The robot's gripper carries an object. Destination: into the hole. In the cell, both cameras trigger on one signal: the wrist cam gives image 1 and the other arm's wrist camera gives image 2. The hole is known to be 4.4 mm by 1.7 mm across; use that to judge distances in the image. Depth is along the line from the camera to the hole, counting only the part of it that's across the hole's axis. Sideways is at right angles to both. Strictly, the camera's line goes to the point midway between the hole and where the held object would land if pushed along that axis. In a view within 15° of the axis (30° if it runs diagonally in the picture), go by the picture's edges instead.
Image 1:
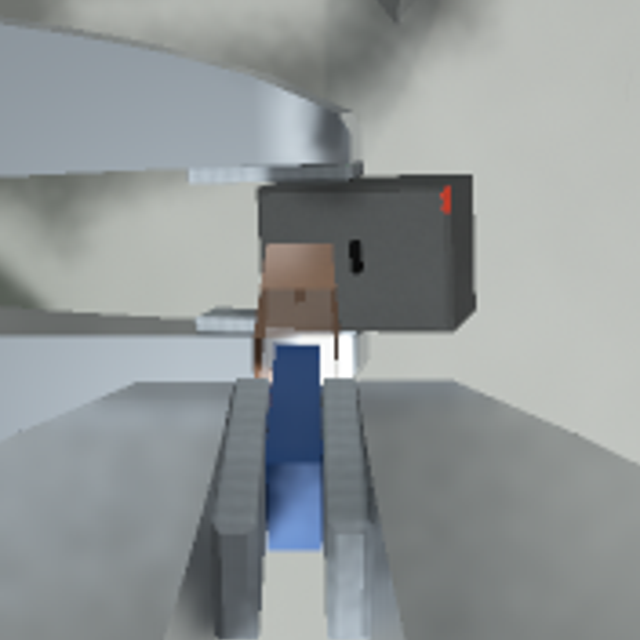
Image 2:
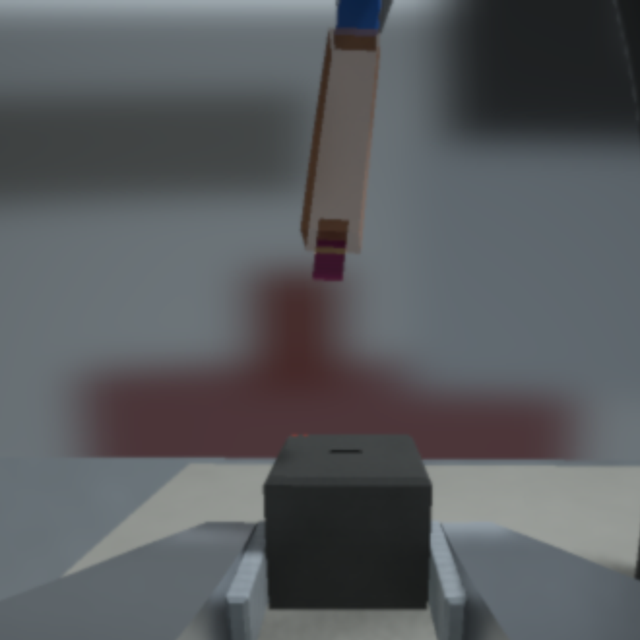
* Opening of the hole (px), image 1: (356, 256)
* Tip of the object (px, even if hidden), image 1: (299, 266)
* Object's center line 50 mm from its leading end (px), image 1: (295, 434)
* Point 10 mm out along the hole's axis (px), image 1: (333, 269)
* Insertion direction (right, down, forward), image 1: [0.30, -0.18, 0.94]
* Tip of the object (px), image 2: (327, 279)
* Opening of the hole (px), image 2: (345, 451)
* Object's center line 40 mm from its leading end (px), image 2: (355, 37)
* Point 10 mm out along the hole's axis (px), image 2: (345, 374)
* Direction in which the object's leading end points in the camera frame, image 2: [-0.09, 0.99, -0.07]
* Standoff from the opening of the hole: 22 mm
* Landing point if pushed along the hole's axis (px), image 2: (328, 451)
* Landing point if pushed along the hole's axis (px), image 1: (355, 239)

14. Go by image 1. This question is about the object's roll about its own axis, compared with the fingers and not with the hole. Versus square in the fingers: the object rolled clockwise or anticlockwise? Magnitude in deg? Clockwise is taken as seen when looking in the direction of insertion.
Hard to tell from this view: probably between 18.0 degrees clockwise and 12.0 degrees anticlockwise. A closer look or another angle would help.

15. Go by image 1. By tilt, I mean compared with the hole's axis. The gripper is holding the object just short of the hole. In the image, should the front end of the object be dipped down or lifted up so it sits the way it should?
down

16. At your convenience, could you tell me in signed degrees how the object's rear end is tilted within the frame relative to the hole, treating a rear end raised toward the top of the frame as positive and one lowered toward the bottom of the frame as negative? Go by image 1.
-12.2°

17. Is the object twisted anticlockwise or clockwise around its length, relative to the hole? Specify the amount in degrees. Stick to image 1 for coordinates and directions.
Hard to tell from this view: probably between 7.0 degrees clockwise and 23.0 degrees anticlockwise. A closer look or another angle would help.

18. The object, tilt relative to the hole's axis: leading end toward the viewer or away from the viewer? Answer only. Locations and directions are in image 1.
Away

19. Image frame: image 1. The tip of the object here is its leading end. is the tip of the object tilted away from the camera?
yes

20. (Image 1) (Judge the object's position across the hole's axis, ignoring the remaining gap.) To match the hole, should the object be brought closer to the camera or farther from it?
Farther

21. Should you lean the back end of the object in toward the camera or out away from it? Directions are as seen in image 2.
toward

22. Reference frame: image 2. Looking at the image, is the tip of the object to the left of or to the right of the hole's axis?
Left
